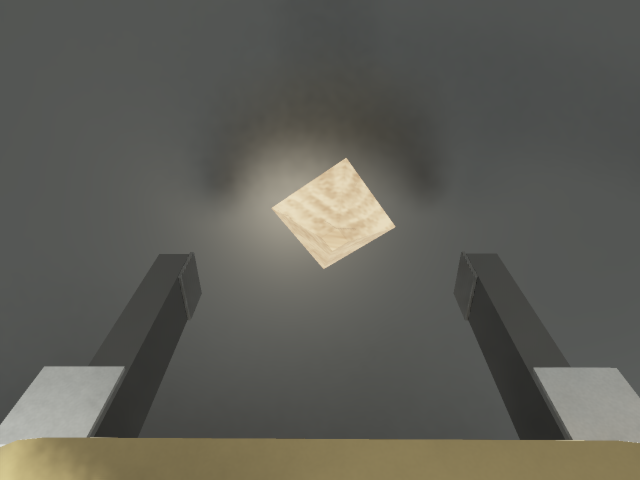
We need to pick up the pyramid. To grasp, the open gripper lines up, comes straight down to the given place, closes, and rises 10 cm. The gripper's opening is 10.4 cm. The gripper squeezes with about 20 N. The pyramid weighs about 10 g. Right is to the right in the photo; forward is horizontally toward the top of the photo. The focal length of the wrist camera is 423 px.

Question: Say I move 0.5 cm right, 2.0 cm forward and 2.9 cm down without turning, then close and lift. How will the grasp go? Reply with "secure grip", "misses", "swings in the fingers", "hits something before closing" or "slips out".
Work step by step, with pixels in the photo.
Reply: Open fingertips: [219, 196] and [458, 195]
Their height above the table: 1.5 cm
Way in: clear.
The fingers overlap it by 0.4 cm from their tips.
They meet a corner or a slope.
That's too steep for friction to hold.
Answer: slips out

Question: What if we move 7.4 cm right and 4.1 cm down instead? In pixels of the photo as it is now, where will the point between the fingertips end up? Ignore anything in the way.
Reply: [479, 225]

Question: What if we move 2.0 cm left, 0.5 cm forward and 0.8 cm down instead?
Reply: [278, 251]
